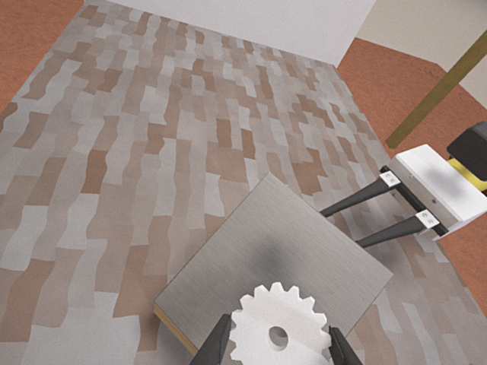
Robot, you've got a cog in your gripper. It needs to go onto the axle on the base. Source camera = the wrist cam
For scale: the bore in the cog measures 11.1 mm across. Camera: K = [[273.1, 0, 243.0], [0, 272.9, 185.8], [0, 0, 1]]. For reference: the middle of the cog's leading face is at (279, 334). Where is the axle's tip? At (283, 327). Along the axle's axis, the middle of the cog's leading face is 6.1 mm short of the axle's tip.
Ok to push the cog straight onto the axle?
Not yet. Swing the cog's rear end 10 degrees to the right, pivoting on its leading end. Shift the cog 2 mm to the right and 2 mm toward the top of the picture. Then guide it straight on.

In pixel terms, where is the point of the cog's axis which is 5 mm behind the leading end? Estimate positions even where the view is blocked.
(278, 336)

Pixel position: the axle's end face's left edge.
(274, 327)

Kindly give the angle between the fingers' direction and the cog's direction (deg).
16 degrees

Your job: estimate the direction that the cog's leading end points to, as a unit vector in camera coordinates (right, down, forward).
[0.27, 0.25, 0.93]

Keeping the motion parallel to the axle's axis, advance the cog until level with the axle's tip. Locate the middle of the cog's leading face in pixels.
(279, 331)

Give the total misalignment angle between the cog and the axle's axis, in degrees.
10 degrees
